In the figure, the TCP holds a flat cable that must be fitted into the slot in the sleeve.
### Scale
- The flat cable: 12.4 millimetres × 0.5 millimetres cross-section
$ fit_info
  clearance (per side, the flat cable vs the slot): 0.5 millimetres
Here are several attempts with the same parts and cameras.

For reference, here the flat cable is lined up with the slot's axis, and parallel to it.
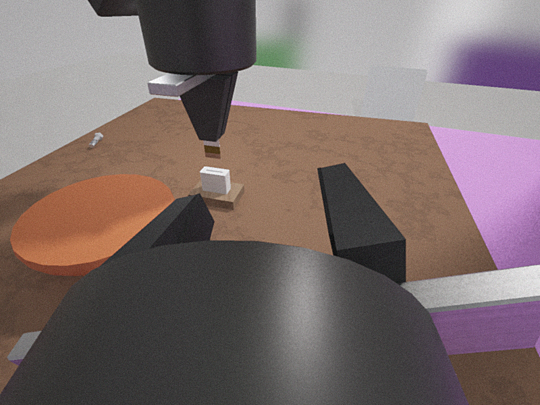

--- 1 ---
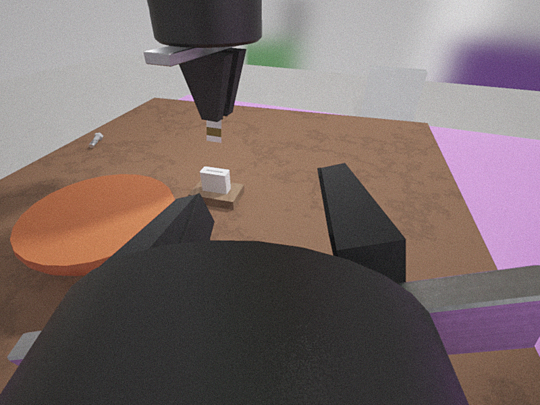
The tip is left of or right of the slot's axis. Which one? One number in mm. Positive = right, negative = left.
2

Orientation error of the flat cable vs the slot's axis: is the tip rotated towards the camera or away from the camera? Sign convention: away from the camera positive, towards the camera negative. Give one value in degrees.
-13

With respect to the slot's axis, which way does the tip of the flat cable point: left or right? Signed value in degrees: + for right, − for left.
-6

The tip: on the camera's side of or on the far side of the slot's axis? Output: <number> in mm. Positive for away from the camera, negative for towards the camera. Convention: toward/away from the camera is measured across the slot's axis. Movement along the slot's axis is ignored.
1

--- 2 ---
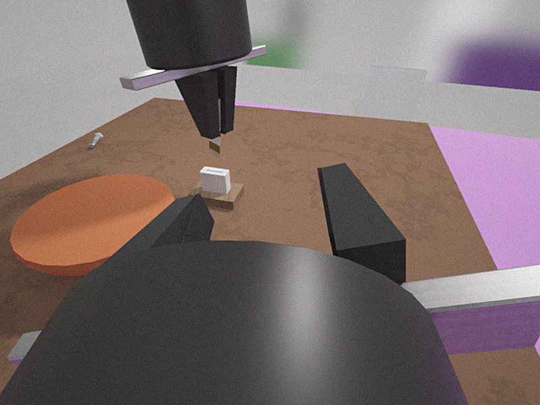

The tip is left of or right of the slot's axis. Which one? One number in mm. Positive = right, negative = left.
1

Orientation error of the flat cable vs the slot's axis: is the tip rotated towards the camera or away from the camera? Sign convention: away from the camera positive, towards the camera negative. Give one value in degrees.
0

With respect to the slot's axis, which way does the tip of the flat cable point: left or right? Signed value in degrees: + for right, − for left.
-5

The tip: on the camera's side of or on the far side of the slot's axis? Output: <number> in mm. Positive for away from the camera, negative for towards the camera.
-1

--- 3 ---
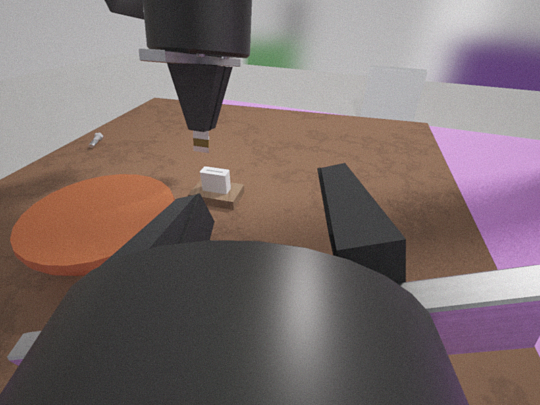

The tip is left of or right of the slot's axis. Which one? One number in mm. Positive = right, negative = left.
-8

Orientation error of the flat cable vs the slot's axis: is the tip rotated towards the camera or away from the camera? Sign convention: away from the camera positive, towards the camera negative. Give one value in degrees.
-10

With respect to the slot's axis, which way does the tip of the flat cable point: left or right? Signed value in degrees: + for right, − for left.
-6

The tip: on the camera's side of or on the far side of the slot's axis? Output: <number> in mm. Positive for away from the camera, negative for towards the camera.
4

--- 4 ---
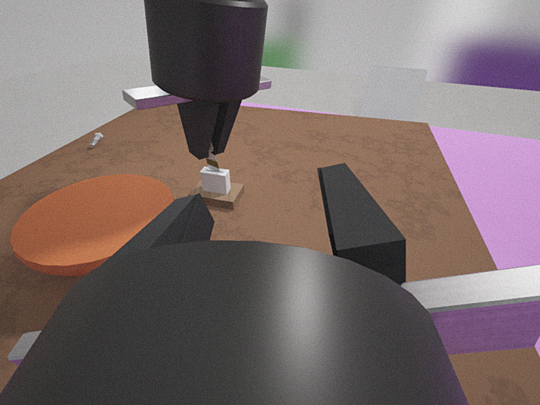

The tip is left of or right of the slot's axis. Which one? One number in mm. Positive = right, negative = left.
0

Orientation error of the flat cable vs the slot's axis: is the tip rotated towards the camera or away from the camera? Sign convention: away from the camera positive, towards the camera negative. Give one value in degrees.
3

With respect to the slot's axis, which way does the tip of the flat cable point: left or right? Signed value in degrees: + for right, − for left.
9

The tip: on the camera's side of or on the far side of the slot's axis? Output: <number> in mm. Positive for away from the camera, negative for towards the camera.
0

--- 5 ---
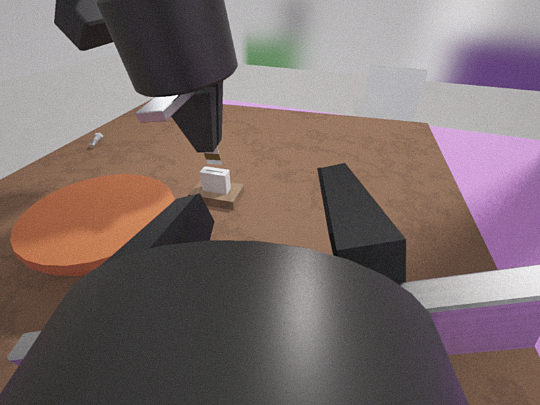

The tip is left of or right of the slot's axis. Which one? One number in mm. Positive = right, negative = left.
1

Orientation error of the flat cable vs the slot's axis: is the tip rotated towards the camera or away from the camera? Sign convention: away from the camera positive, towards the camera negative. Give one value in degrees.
7

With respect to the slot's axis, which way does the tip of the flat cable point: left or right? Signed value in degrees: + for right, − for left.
9

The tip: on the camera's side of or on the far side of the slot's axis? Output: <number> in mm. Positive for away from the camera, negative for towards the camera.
4

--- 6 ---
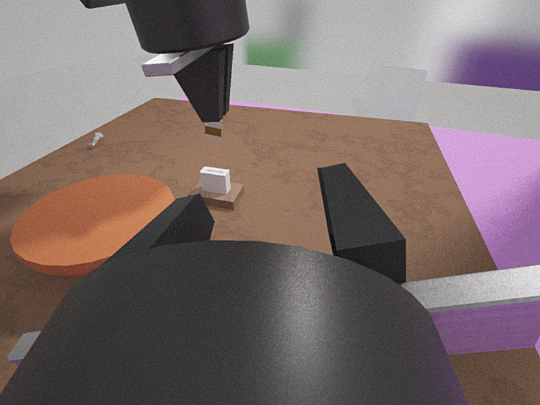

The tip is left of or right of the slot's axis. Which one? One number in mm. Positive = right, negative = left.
1

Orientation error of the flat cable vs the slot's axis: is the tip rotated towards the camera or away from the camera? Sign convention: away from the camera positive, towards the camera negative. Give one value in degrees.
-1

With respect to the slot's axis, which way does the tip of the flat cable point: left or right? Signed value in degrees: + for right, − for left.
-7

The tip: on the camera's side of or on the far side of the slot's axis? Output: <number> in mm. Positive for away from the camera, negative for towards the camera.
2

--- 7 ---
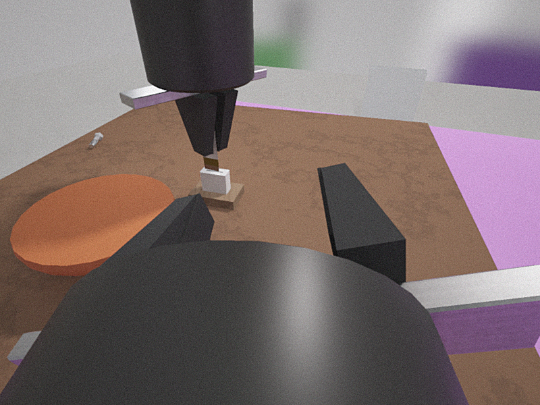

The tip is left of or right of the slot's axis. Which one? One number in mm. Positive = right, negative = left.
-2

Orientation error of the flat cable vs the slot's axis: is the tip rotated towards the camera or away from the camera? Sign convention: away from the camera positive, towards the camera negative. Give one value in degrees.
0

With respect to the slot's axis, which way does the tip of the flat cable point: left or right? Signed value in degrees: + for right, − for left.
0

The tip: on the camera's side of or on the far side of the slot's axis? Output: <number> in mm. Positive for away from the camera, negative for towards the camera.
-3
